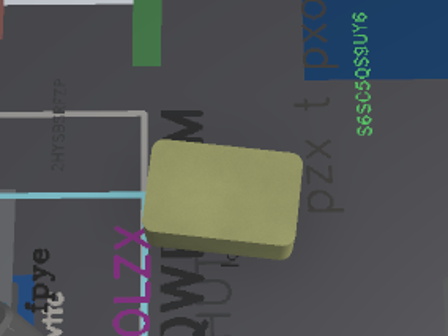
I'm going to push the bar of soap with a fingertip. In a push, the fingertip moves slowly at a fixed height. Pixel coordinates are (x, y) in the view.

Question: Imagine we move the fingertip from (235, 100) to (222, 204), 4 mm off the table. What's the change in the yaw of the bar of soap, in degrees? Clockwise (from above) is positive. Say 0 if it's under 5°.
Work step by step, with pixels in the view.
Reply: In the view, it goes mostly down.
The center of mass is at (222, 200). Projected to the push's height, it's at (222, 205).
The push's line passes through the center of mass.
Pushing down, through the center of mass, slides it with almost no turn.
Answer: 0
